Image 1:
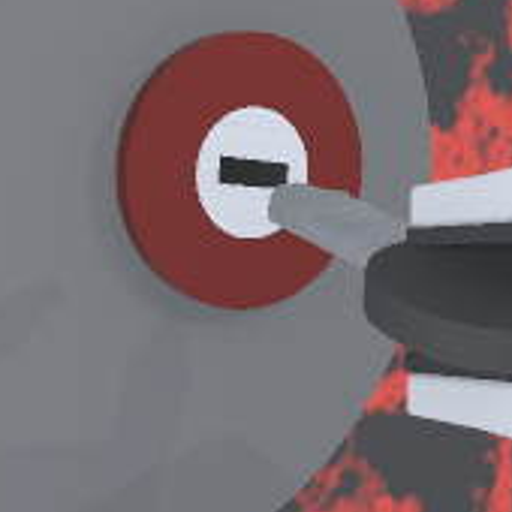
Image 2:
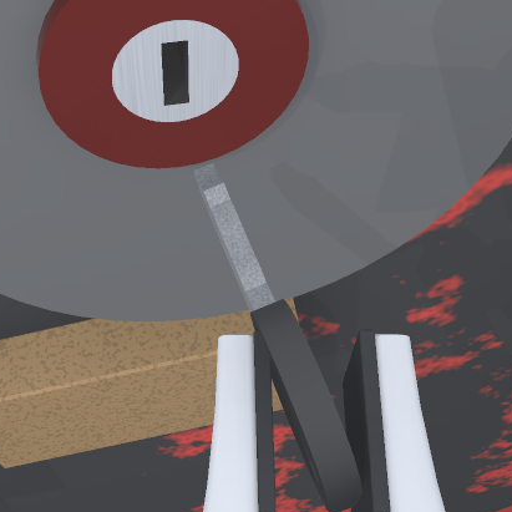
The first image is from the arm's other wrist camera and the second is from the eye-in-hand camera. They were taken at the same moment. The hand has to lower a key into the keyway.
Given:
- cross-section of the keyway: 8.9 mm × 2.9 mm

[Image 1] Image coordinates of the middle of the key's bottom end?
(288, 194)

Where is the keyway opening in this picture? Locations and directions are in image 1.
(254, 173)

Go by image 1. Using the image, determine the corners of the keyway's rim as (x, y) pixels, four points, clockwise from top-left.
(220, 155), (289, 163), (286, 190), (217, 183)

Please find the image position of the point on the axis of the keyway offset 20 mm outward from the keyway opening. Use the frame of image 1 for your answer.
(371, 190)

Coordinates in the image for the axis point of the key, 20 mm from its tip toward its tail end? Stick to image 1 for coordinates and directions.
(418, 256)

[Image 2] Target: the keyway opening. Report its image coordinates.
(175, 74)

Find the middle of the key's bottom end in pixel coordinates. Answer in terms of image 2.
(205, 173)

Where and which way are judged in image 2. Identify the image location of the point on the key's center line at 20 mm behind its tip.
(269, 322)

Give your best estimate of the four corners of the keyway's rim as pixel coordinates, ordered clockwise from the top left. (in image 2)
(160, 43), (188, 39), (189, 102), (164, 105)

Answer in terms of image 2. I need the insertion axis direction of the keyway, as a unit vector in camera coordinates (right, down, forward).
[-0.16, -0.91, 0.39]

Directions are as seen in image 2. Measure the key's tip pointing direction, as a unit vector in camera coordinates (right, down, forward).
[-0.32, -0.87, 0.38]

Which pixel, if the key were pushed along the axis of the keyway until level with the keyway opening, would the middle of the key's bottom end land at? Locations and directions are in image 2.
(189, 95)

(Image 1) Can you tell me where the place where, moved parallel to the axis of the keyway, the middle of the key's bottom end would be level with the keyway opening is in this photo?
(226, 184)

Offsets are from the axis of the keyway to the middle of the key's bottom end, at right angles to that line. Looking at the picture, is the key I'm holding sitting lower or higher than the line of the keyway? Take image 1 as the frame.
lower

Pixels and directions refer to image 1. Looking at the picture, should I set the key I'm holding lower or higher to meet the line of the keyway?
higher

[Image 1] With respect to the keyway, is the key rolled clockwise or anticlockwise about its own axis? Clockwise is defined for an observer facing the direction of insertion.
anticlockwise

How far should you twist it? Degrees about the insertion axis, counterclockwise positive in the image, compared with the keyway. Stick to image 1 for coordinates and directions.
-12

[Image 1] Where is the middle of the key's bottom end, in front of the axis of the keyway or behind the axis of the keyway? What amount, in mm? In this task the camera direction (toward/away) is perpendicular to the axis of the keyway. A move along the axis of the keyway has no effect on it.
3 mm in front

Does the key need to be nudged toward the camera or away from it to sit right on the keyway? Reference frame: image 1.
Away from it

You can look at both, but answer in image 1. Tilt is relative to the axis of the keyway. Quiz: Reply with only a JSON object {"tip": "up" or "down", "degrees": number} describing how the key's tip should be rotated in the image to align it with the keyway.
{"tip": "down", "degrees": 10}

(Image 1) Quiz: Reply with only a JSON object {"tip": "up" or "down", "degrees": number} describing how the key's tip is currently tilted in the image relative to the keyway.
{"tip": "up", "degrees": 10}

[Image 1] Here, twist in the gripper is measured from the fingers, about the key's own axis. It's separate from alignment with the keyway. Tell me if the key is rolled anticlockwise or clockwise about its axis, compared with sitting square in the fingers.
anticlockwise

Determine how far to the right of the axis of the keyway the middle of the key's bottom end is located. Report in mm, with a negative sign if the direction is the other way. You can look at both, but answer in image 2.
+1

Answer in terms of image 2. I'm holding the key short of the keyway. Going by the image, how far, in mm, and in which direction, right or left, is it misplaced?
1 mm, right
